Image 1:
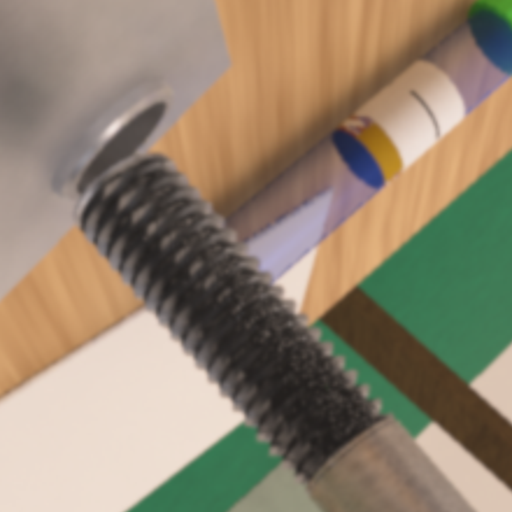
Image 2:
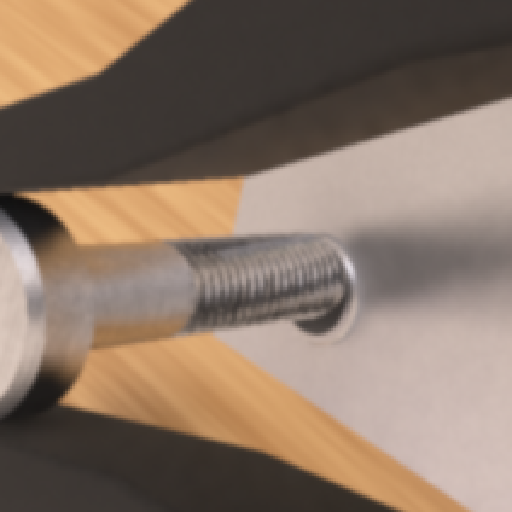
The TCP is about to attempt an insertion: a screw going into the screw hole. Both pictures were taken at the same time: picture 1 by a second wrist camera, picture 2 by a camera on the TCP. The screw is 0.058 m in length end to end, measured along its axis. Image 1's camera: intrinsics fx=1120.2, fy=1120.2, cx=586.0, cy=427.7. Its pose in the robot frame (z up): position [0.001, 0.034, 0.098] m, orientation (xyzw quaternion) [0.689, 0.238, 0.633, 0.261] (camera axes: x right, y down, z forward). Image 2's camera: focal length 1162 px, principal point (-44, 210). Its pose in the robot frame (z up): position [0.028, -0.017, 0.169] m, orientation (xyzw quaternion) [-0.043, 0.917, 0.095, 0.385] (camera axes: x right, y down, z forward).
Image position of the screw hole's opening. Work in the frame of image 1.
(122, 147)
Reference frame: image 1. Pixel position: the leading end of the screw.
(121, 190)
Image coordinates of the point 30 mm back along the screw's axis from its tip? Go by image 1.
(351, 455)
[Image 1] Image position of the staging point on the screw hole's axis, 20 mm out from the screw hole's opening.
(301, 308)
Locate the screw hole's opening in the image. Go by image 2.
(312, 289)
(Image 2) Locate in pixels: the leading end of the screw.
(308, 274)
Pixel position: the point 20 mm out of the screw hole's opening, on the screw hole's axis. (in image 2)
(176, 303)
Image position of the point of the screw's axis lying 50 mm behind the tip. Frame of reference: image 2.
(13, 304)
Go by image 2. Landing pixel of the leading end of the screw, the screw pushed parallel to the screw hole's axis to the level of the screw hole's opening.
(325, 272)
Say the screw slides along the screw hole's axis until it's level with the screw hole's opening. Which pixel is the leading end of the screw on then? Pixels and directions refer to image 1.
(97, 168)
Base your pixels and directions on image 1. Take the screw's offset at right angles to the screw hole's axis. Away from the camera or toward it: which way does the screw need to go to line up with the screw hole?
away
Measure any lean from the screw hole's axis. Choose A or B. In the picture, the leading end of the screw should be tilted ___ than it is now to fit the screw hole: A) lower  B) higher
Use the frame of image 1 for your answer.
A
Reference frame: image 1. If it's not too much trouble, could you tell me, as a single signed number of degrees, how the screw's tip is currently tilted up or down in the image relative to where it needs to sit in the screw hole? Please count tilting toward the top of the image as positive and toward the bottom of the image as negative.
+7°
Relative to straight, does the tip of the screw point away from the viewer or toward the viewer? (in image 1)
away
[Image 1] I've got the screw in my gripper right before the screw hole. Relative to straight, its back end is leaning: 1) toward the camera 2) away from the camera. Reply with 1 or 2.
1
